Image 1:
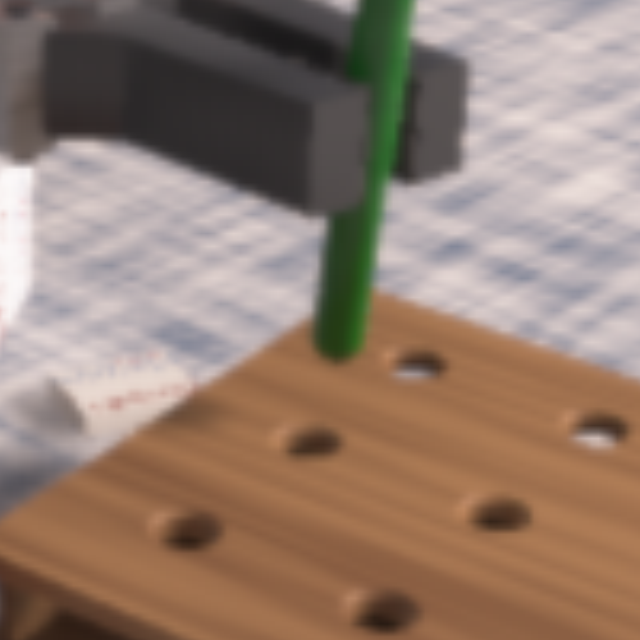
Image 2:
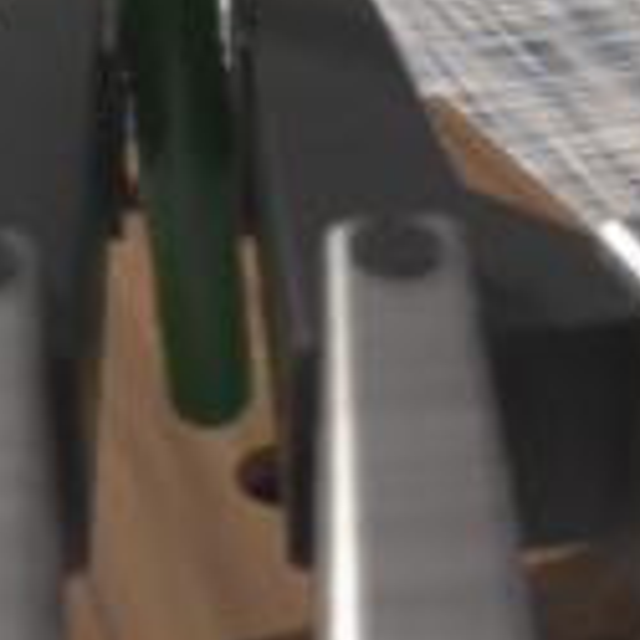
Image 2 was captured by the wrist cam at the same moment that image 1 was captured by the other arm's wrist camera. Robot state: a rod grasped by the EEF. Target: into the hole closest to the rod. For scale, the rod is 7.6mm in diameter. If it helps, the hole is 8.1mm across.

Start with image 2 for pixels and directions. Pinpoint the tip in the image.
(212, 419)
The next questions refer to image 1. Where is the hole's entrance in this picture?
(307, 440)
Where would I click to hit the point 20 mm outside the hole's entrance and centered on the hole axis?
(318, 309)
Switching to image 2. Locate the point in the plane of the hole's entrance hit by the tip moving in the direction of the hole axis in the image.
(213, 497)
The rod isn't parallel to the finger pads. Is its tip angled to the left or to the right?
Right
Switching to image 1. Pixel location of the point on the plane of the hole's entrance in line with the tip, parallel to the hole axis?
(328, 417)
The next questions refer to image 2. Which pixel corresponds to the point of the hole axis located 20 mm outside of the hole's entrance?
(290, 295)
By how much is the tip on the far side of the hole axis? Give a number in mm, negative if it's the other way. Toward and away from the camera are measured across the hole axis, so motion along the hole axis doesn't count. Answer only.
-3.2
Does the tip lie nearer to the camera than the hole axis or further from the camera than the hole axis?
Nearer
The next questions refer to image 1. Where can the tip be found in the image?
(334, 360)
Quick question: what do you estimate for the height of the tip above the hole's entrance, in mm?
9.0 mm
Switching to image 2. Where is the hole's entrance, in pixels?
(286, 474)
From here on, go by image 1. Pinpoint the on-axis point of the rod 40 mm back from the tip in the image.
(374, 80)
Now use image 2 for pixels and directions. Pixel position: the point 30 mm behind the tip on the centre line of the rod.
(181, 114)
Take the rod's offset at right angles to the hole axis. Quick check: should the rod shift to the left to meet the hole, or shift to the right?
It should shift to the right.
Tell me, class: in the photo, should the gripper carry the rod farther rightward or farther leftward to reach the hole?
It should carry it farther rightward.
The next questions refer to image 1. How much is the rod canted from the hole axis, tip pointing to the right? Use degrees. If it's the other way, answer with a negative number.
-3
